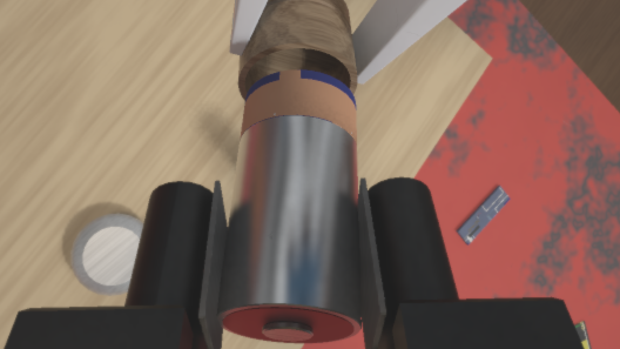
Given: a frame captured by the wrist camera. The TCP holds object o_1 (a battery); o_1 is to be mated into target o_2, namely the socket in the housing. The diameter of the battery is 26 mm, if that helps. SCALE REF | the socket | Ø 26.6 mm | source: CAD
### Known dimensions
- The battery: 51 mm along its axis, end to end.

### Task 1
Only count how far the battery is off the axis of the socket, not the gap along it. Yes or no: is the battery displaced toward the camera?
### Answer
Yes

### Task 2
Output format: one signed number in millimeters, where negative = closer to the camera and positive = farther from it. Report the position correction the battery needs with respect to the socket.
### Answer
3.7

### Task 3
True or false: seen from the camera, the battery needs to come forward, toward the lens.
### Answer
False

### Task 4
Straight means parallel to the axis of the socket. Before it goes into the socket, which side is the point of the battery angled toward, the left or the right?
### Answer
It's angled toward the right.
